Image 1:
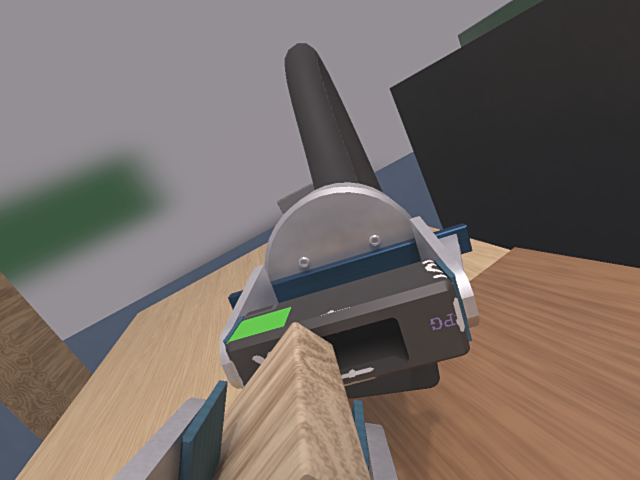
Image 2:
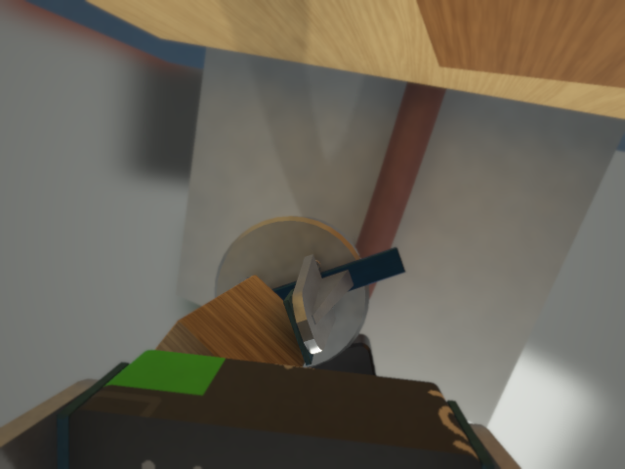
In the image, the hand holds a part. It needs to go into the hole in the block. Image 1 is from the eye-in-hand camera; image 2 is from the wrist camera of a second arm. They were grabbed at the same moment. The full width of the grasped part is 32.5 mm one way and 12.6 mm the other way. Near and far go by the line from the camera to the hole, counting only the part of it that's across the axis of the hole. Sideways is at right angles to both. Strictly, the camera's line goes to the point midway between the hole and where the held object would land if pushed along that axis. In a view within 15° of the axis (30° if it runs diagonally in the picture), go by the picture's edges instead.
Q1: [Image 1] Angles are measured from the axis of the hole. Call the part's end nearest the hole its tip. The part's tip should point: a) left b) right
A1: b
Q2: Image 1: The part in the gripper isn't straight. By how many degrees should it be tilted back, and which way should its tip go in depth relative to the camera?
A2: 4°, tip toward the camera
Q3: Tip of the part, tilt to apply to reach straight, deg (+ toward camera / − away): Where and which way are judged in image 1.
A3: 4°
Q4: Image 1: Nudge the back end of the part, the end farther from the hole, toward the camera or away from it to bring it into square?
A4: Away from it
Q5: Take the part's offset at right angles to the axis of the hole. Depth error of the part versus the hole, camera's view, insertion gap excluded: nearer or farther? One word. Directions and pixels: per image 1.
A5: farther
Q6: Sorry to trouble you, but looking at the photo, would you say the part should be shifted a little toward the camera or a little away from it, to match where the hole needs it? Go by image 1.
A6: toward
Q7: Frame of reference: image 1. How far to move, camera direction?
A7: 7.7 mm toward the camera.
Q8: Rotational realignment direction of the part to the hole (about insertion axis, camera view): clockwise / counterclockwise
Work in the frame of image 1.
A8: clockwise
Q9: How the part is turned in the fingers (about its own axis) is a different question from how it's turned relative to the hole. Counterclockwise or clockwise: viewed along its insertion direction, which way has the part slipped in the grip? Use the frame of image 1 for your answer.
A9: It has slipped clockwise in the grip.
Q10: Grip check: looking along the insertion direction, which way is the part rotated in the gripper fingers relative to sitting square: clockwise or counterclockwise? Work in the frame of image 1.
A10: Clockwise
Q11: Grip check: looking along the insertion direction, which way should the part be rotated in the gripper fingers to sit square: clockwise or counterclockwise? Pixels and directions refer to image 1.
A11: Counterclockwise
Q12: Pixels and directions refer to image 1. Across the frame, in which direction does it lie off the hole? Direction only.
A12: left
